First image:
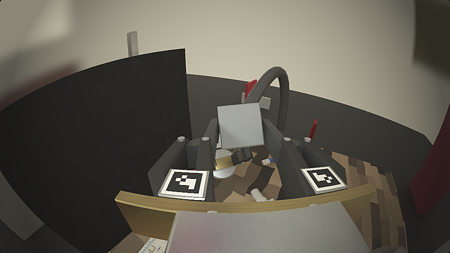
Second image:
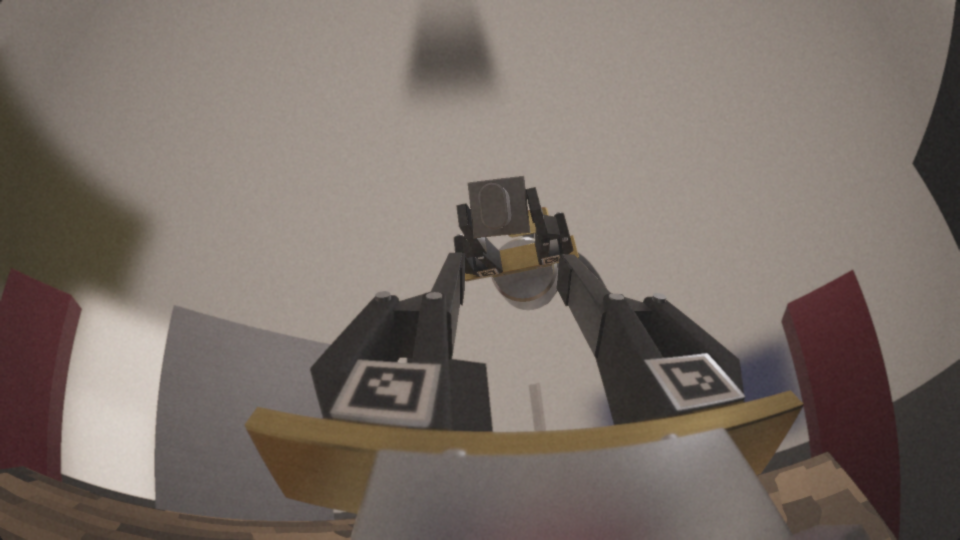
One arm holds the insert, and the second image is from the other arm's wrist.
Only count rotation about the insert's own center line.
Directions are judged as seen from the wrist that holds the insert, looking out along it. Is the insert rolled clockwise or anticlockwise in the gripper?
Anticlockwise
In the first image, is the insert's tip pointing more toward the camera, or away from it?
Away
